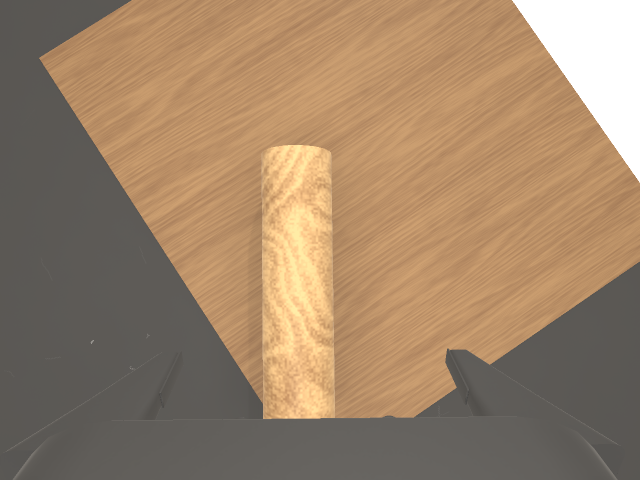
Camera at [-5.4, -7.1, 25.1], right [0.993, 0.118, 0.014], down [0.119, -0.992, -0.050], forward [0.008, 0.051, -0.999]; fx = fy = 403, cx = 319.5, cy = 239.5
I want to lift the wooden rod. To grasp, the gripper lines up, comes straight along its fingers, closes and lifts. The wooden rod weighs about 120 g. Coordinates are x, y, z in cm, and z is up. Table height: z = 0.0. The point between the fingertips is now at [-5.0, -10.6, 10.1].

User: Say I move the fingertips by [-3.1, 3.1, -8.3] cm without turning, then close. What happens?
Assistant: It's held firmly, and lifts cleanly.
